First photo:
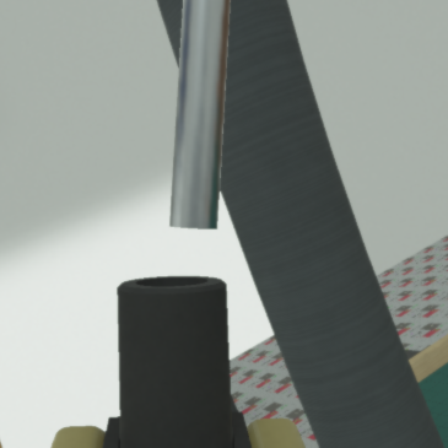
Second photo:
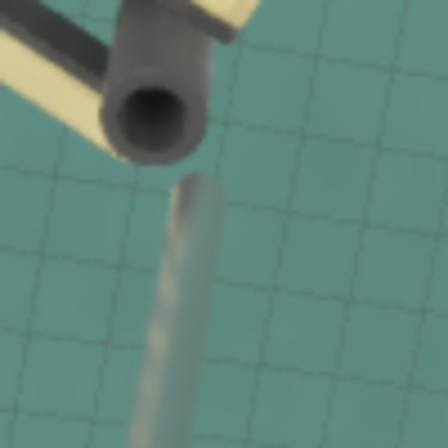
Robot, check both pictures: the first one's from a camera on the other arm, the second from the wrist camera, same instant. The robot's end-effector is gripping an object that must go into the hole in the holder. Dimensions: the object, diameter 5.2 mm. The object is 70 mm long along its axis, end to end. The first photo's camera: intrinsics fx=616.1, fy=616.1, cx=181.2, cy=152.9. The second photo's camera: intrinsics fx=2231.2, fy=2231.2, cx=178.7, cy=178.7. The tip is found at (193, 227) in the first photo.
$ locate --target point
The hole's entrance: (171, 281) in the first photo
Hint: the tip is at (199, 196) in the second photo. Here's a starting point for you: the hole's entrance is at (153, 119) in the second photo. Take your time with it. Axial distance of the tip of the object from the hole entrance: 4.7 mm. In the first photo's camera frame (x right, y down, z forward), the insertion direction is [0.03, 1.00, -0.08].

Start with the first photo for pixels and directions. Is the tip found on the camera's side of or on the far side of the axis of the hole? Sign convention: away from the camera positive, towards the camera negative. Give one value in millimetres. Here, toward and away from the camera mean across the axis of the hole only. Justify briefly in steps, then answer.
The first photo: tip at (193, 227), hole at (171, 281)
The second photo: tip at (199, 196), hole at (153, 119)
Let g be the gap along the axis, d the offset away from the first photo's camera, and s the offset to the right in the first photo
s ≈ 2.3 mm
In the first photo it looks 5.5 mm out along the axis: 0.99 g + 0.12 d = 5.5
In the second photo it looks 5.3 mm across the axis (right is positive): 0.9 d - 0.44 s = 5.3
Solving: g = 4.7 mm, d = 7.0 mm
So: 7.0
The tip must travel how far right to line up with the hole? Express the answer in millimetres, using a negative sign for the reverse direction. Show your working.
Tip at (193, 227), hole at (171, 281)
Gap along the axis ≈ 4.7 mm
Pushed straight in, it lands at (194, 272)
Its miss has a component of 23.1 px right
Scale that way ≈ 9.93 px/mm
Offset = 23.1 / 9.93 = 2.3 mm
So: -2.3
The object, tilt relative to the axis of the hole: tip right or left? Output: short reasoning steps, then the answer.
Tip at (193, 227)
20 mm back along its center line: (204, 44)
If it were straight, that would be at (187, 44)
The difference has a component of 16.6 px right
At about 9.12 px/mm, that's 16.6 / 9.12 = 1.8 mm
Its rear end leans asin(1.8 / 20) = 5° that way, so its tip points left
So: left
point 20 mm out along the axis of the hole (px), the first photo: (165, 73)
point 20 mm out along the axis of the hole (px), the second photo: (140, 213)
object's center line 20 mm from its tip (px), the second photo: (179, 312)
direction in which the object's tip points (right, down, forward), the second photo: [0.10, -0.50, 0.86]
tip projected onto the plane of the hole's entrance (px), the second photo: (201, 175)
